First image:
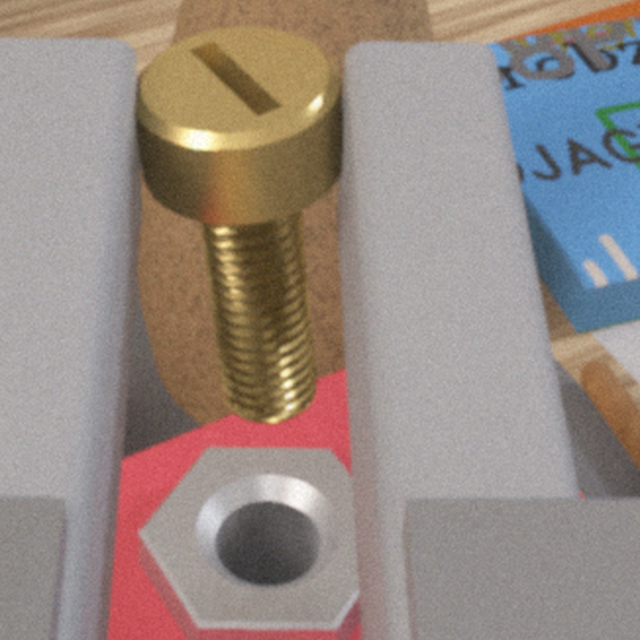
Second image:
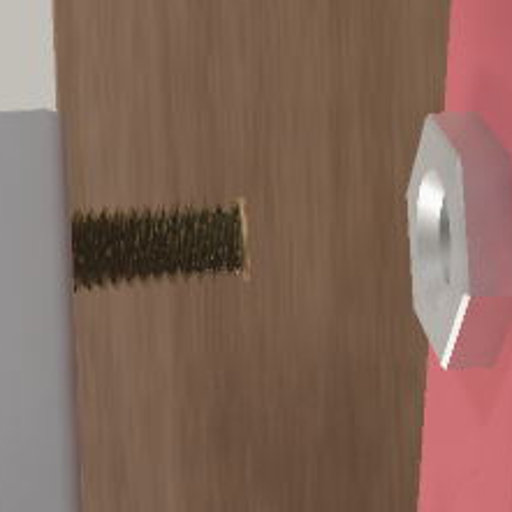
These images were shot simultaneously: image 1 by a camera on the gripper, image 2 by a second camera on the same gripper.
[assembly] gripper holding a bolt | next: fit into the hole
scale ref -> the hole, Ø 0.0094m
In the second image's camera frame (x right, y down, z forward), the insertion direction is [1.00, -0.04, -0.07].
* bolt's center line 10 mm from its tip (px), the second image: (136, 246)
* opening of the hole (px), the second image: (433, 240)
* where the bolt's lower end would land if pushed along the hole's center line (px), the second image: (431, 231)
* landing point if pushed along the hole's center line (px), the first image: (267, 521)
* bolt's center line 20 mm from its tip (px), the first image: (248, 202)
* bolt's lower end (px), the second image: (247, 238)
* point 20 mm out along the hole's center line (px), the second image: (206, 249)
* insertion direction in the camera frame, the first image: [-0.02, 0.80, 0.60]
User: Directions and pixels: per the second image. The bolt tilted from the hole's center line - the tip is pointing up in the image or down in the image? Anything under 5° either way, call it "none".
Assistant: none
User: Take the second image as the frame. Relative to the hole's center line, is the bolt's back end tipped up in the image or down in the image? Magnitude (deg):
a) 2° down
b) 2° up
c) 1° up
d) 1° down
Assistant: a
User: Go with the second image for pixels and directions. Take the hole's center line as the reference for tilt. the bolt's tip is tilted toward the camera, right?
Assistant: yes
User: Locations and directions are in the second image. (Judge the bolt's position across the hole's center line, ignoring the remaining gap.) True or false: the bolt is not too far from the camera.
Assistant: False
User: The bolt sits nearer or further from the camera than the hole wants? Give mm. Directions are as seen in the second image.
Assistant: Further, 0.7 mm.
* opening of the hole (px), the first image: (268, 530)
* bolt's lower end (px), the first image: (270, 392)
